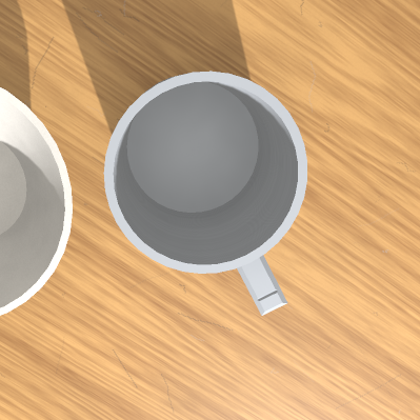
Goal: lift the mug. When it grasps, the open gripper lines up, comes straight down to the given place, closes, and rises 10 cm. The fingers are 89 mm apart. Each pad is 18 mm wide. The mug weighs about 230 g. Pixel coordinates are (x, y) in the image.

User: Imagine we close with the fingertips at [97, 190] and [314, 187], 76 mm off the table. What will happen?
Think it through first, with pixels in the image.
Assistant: Way in: clear.
The fingers overlap it by 25 mm from their tips.
Width at the pads: 74 mm
Once gripped, the pads press on it head-on.
Weight: about 230 g
Center of mass: [203, 169], 5 mm horizontally from the middle of where it's gripped
The pads can hold that.
Answer: It's held firmly, and lifts cleanly.
